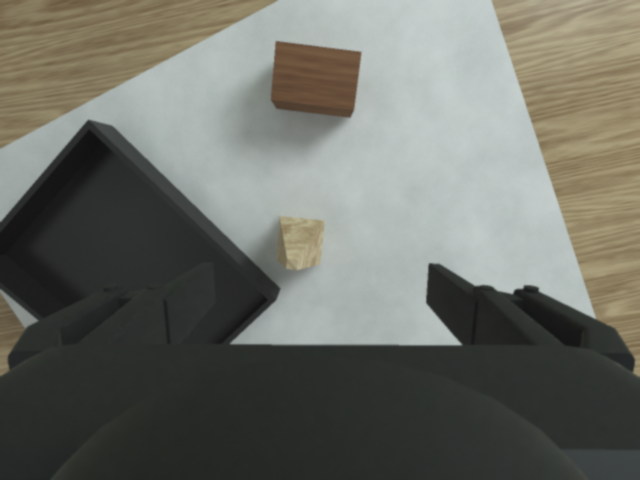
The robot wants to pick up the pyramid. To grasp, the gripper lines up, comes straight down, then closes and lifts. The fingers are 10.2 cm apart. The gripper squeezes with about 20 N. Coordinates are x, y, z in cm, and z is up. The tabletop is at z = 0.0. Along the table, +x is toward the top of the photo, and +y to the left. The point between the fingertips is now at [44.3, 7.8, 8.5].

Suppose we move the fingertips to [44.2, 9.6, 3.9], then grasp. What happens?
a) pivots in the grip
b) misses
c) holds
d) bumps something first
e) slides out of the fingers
c

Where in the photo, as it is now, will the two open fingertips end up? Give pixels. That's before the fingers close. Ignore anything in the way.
[209, 260] and [373, 261]

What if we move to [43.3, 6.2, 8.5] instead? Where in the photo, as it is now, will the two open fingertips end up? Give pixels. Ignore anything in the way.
[248, 302] and [458, 303]

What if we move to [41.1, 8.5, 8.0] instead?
[208, 337] and [407, 338]
